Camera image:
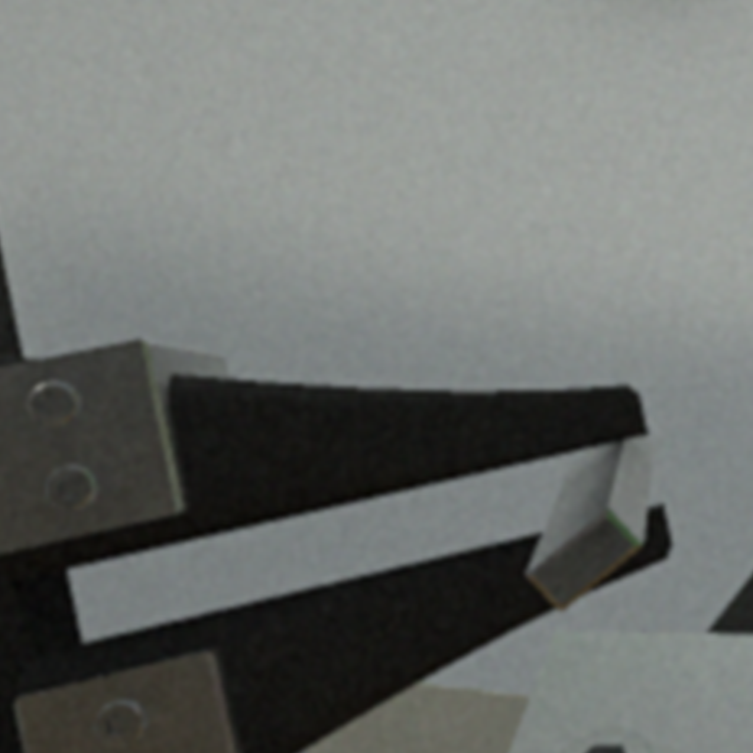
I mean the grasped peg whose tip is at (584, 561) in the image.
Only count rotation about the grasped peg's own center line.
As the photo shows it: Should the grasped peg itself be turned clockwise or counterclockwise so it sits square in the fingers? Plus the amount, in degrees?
clockwise, 27°
